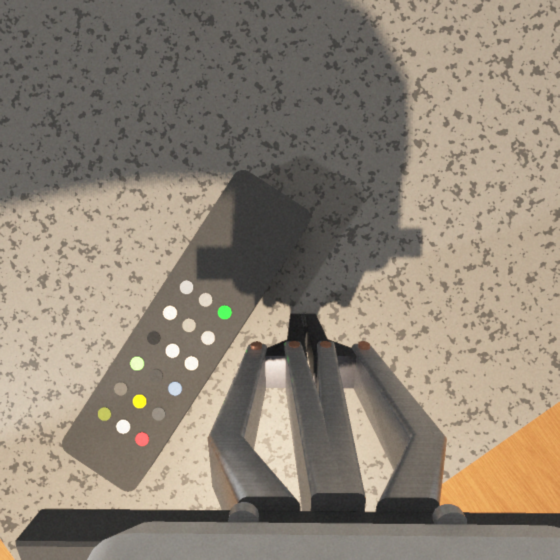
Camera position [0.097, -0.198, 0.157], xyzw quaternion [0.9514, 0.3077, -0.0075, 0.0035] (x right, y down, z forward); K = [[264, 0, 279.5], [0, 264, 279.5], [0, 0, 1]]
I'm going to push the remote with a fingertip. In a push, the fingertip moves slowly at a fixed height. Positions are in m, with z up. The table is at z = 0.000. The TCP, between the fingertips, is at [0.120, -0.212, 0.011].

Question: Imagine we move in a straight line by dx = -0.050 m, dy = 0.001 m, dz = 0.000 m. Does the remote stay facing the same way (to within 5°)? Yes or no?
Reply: No

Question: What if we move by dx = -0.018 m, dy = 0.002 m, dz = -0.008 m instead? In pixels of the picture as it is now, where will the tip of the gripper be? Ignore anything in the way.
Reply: [278, 301]
